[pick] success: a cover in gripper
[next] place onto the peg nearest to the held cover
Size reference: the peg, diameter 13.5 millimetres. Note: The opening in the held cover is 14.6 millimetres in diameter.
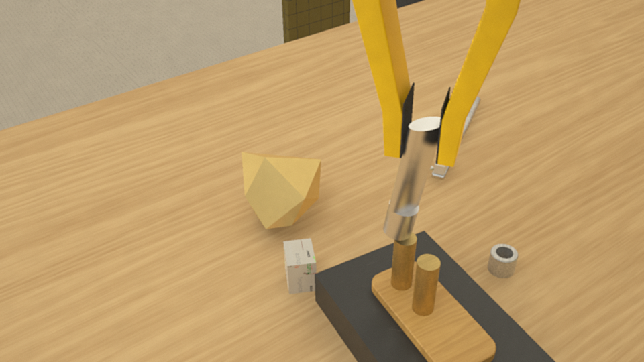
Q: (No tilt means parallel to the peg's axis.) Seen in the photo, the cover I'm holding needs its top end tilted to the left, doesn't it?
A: Yes
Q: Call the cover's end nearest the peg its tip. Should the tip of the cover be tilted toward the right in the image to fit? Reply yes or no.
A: yes
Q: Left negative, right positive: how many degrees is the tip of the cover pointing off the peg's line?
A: -8°
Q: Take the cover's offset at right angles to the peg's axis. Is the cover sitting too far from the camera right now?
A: Yes
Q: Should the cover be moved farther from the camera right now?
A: No
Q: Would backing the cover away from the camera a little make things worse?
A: Yes
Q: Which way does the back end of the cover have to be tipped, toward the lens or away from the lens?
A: Away from the lens
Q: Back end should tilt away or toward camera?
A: away
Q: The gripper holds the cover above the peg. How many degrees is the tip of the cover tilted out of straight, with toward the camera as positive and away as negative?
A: -4°
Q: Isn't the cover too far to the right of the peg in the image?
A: No
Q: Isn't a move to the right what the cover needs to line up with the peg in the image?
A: Yes
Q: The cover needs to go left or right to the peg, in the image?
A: Right
